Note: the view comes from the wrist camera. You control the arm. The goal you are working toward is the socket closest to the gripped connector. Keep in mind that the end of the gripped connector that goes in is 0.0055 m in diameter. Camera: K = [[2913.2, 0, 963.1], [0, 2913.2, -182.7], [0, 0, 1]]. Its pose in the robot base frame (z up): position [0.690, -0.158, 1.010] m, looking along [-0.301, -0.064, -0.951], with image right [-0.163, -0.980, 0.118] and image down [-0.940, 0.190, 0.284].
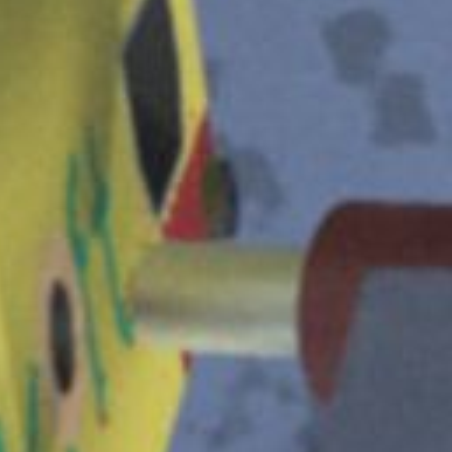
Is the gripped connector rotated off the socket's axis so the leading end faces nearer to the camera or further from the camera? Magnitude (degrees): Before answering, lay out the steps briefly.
If it were straight, the gripped connector would be seen about 79° from end-on
It's seen about 61° from end-on
Its rear end leans 79 - 61 = 18° nearer to the camera, so its leading end points further from the camera
=> 18 degrees further
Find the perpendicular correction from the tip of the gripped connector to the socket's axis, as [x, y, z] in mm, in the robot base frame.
[0.6, -0.1, 5.3]
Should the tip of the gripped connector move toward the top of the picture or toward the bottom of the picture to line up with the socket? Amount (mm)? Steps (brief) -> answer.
Leading end at (145, 294), socket at (61, 337)
Gap along the axis ≈ 3.2 mm
Pushed straight in, it lands at (81, 301)
Its miss has a component of 34.4 px toward the top of the picture
Scale that way ≈ 20.16 px/mm
Offset = 34.4 / 20.16 = 1.7 mm
=> 1.7 mm down
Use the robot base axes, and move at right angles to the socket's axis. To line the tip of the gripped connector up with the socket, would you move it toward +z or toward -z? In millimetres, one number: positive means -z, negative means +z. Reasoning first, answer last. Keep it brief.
Move toward the bottom of the picture ≈ 1.7 mm, along [-0.90, 0.09, 0.42]
Move further from the camera ≈ -5.1 mm, along [-0.42, 0.04, -0.91]
z: 1.7 × 0.42 + -5.1 × -0.91 = 5.4 mm
=> -5.4
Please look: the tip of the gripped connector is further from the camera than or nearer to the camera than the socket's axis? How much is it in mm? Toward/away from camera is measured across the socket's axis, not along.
5.1 mm further
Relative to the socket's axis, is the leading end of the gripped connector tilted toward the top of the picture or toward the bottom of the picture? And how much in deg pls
8 degrees up
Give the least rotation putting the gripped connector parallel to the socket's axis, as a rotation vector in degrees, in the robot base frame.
[20, -2, 0]
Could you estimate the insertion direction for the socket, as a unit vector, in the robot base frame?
[0.10, 1.00, 0.00]
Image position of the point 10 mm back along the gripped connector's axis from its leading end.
(325, 302)
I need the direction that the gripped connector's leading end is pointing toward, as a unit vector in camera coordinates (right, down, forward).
[-0.97, 0.00, 0.24]
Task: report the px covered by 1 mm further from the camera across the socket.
4.6
